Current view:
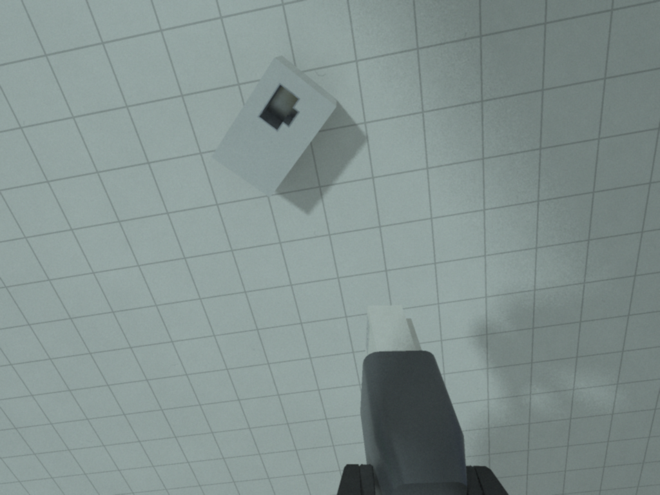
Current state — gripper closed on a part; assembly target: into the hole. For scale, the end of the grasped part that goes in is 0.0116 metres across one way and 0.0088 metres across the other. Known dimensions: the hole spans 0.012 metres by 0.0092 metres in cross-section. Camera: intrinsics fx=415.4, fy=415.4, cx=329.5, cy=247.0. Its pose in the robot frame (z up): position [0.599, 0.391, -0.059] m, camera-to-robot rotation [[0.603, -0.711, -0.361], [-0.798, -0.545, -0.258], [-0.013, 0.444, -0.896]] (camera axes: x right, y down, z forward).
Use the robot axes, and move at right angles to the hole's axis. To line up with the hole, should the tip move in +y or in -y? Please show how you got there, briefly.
Move right ≈ -27.7 mm, along [0.60, -0.80, 0.00]
Move down in the image ≈ -33.1 mm, along [-0.80, -0.60, 0.00]
y: -27.7 × -0.8 + -33.1 × -0.6 = 42.0 mm
=> +y

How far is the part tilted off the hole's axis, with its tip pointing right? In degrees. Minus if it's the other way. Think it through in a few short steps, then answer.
Tip at [382, 328]
30 mm back along its center line: [415, 467]
If it were straight, that would be at [404, 463]
The difference has a component of 11.1 px right
At about 7.28 px/mm, that's 11.1 / 7.28 = 1.5 mm
Its back end leans asin(1.5 / 30) = 3° that way, so its tip points left
=> -3

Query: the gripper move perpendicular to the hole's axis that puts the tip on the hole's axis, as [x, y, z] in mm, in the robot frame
[9.7, 42.1, 0.0]

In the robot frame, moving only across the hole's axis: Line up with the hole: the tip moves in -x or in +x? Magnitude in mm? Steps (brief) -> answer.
Move right ≈ -27.7 mm, along [0.60, -0.80, 0.00]
Move down in the image ≈ -33.1 mm, along [-0.80, -0.60, 0.00]
x: -27.7 × 0.6 + -33.1 × -0.8 = 9.9 mm
=> 9.9 mm +x

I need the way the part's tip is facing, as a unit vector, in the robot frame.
[-0.01, 0.06, -1.00]

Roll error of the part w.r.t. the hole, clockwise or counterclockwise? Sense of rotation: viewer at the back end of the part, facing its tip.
counterclockwise

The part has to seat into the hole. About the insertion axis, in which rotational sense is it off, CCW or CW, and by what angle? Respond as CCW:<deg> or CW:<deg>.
CCW:37

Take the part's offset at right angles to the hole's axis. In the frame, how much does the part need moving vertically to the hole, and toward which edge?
33.1 mm, toward the top edge

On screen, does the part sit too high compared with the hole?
No

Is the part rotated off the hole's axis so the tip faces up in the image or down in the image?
up

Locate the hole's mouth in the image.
[278, 107]

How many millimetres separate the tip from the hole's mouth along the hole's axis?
Can't tell exactly when looking along the axis: roughly 64 to 79 mm. A side view would help.

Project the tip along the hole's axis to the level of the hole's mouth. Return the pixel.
[363, 207]
